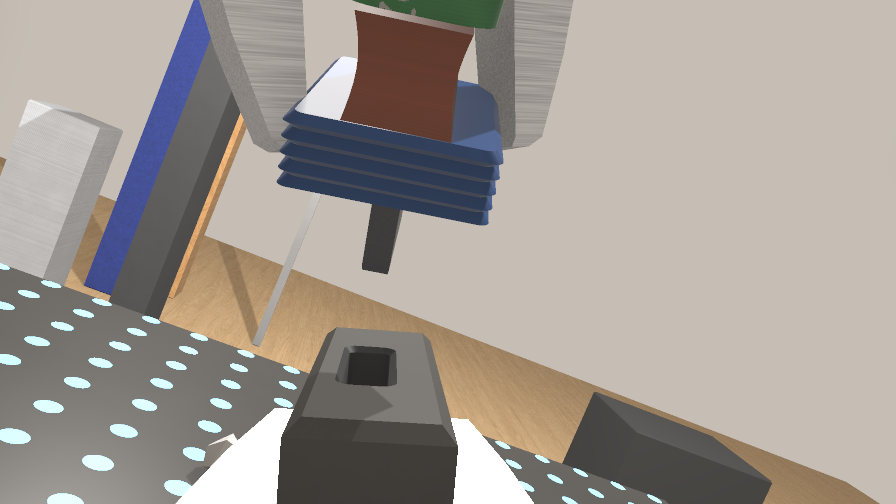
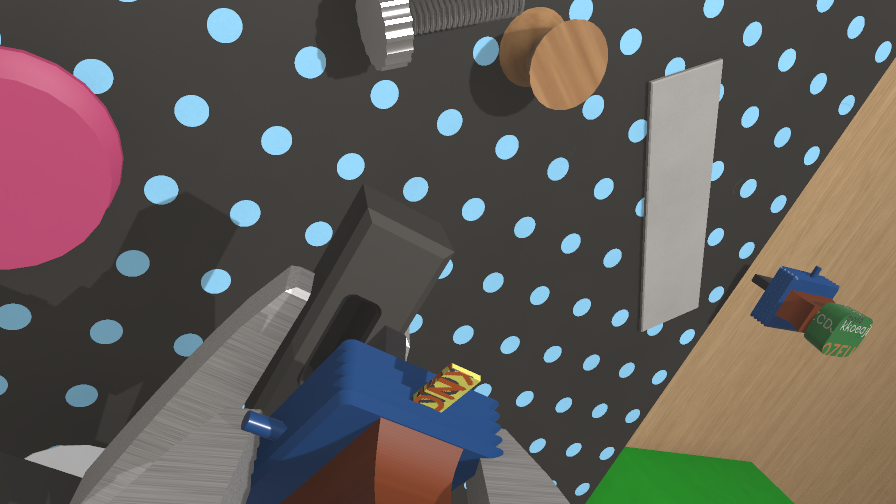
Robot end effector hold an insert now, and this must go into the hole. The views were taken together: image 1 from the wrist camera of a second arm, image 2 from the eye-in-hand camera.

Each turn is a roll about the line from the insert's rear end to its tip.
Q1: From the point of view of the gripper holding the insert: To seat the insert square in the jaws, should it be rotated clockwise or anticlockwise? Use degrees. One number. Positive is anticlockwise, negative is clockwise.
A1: 29
